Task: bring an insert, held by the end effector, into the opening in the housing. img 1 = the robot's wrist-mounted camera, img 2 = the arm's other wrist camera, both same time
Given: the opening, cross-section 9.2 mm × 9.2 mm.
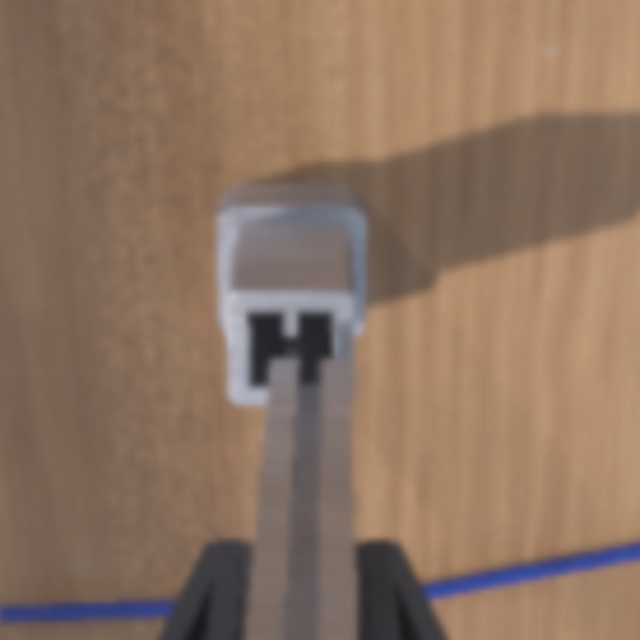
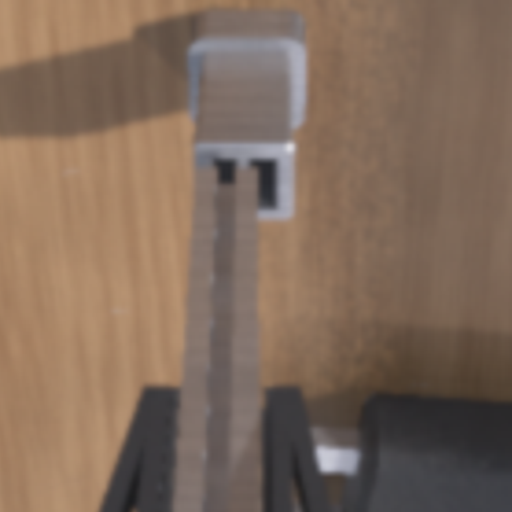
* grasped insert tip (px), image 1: (310, 392)
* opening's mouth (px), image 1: (291, 351)
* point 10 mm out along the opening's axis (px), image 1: (290, 396)
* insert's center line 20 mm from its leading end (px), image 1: (307, 484)
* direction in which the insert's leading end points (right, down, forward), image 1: [0.02, -0.48, 0.88]
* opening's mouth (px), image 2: (243, 184)
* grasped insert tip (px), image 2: (227, 187)
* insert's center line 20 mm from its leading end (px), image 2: (223, 323)
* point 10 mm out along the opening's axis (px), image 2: (241, 242)
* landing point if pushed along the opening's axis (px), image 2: (228, 167)
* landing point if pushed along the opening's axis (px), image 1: (310, 376)

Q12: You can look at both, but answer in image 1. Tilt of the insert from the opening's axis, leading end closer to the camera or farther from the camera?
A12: farther

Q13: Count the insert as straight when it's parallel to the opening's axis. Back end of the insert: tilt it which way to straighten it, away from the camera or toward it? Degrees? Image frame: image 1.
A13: Away from the camera, 3°

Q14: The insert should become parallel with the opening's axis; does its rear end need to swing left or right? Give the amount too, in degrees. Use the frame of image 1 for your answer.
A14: 1 degree right

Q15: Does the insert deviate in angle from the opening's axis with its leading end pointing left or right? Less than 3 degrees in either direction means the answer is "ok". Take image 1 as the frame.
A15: ok

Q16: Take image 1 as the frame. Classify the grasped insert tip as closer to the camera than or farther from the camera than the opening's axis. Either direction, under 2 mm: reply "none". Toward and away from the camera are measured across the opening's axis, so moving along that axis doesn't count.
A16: farther
